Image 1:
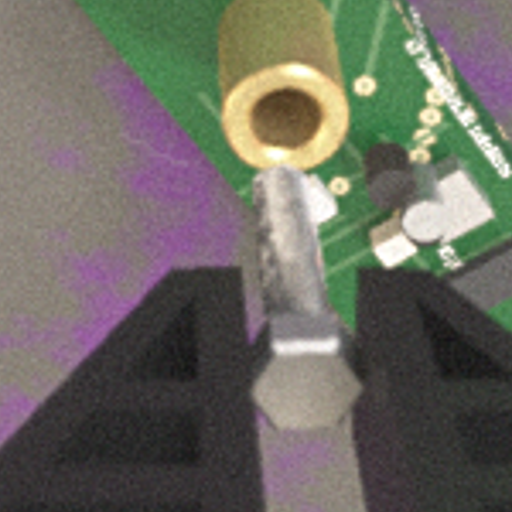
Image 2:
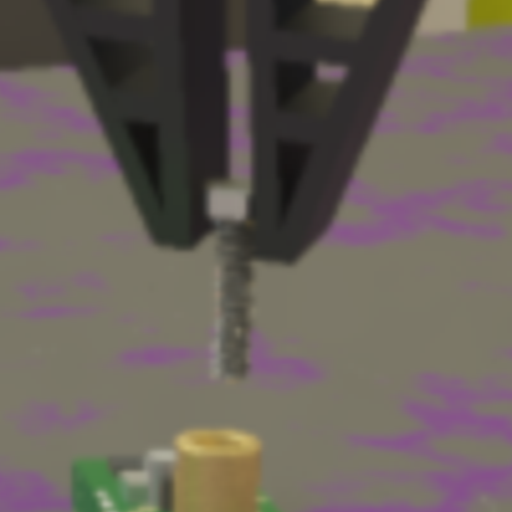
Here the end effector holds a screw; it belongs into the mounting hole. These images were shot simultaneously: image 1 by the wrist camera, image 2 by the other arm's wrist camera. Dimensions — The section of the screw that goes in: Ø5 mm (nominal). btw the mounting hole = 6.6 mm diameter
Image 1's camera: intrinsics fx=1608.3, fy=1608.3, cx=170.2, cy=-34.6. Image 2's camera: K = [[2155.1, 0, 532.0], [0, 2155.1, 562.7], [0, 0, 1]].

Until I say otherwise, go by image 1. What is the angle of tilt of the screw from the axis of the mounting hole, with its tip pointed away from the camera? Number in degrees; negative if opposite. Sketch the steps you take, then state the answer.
If it were straight, the screw would be seen about 35° from end-on
It's seen about 35° from end-on
Its rear end leans 35 - 35 = 0°
Answer: 0

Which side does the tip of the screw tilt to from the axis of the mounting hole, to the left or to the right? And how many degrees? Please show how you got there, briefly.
Tip at (280,187)
20 mm back along its center line: (300,347)
If it were straight, that would be at (298,348)
The difference has a component of 2.5 px to the right
At about 13.97 px/mm, that's 2.5 / 13.97 = 0.2 mm
Its rear end leans asin(0.2 / 20) = 1° that way, so its tip points to the left
Answer: left, 1°

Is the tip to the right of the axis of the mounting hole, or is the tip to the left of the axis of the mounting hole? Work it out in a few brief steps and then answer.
Tip at (280,187), mounting hole at (286,123)
Gap along the axis ≈ 8.6 mm
Pushed straight in, it lands at (274,131)
Its miss has a component of 12.5 px to the left
Scale that way ≈ 11.46 px/mm
Offset = 12.5 / 11.46 = 1.1 mm
Answer: left

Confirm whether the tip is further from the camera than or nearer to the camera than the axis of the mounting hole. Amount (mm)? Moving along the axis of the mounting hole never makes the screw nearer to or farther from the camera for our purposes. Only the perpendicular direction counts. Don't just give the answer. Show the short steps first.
Image 1: tip at (280,187), mounting hole at (286,123)
Image 2: tip at (231,375), mounting hole at (219,440)
Let g be the gap along the axis, d the offset away from image 1's camera, and s the offset to the right in image 1
s ≈ -1.1 mm
In image 1 it looks 5.3 mm out along the axis: 0.54 g + 0.84 d + 0.01 s = 5.3
In image 2 it looks 8.3 mm out along the axis: 0.96 g + 0.27 d + 0.07 s = 8.3
Solving: g = 8.5 mm, d = 0.9 mm
Answer: further, 0.9 mm
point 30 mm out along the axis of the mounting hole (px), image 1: (314,352)
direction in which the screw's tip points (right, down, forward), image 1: [-0.01, -0.45, 0.89]
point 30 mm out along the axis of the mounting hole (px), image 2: (228,210)
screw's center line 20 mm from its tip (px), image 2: (236,221)
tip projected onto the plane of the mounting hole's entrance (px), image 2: (228,439)
